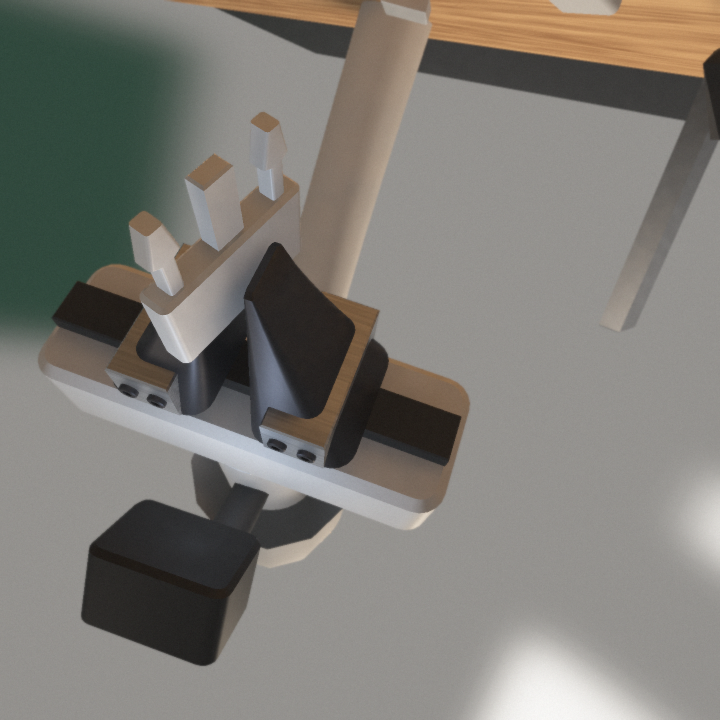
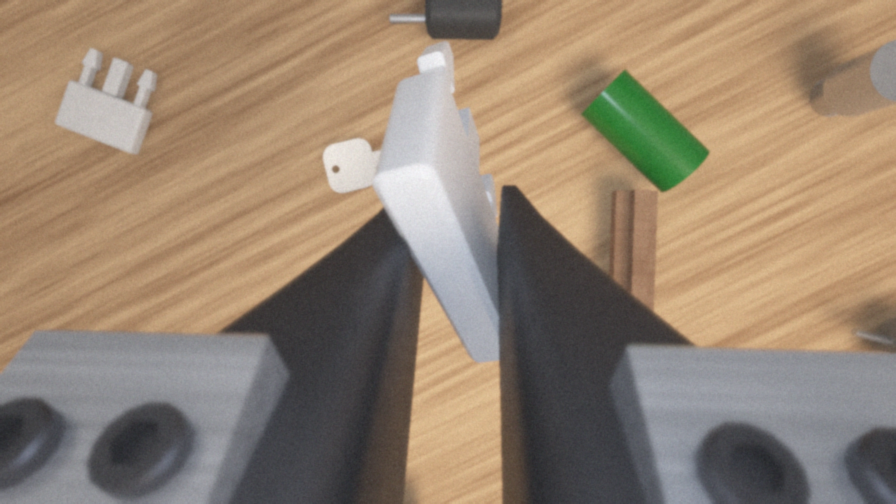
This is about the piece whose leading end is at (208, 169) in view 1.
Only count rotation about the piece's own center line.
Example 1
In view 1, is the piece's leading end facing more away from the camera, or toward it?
Toward
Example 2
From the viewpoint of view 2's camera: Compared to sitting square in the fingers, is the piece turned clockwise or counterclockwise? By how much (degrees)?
Counterclockwise, 17°
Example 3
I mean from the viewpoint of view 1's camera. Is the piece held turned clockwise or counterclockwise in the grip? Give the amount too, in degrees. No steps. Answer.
Clockwise, 17°
